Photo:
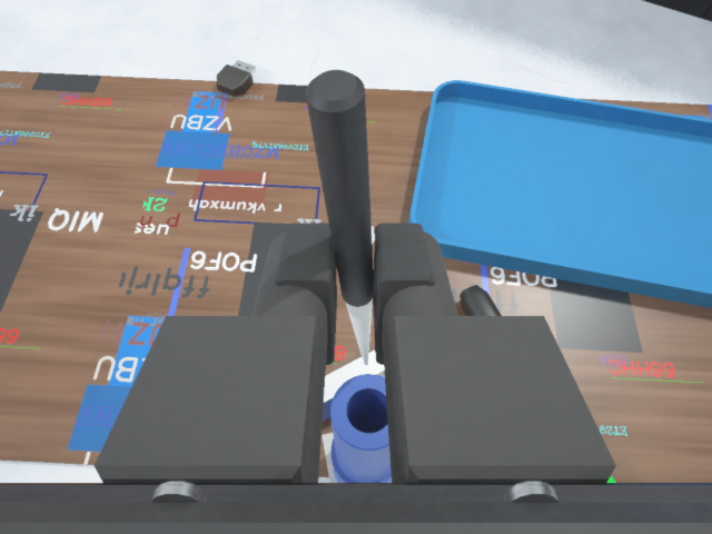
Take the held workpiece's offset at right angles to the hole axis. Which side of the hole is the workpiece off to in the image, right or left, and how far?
Left, 1.8 mm
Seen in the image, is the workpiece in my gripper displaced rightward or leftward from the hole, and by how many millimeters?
Leftward, 1.8 mm
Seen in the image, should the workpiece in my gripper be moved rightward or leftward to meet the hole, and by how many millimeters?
Rightward, 1.8 mm
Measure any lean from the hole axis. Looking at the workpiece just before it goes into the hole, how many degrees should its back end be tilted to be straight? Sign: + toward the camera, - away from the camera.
-4°
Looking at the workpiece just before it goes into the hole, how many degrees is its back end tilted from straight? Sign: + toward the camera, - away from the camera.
+4°
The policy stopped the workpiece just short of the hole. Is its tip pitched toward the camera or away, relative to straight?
Its tip is pitched away from the camera.
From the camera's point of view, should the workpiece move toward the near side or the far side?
Toward the near side.
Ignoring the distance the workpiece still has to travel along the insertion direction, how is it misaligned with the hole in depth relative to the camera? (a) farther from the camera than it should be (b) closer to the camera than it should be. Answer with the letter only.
a
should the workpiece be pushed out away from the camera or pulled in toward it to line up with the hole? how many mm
pulled in toward the camera, 15.1 mm
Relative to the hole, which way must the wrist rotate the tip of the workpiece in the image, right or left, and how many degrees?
Left, 3 degrees
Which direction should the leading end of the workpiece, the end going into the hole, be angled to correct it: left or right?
left
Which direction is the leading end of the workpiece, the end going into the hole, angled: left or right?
right
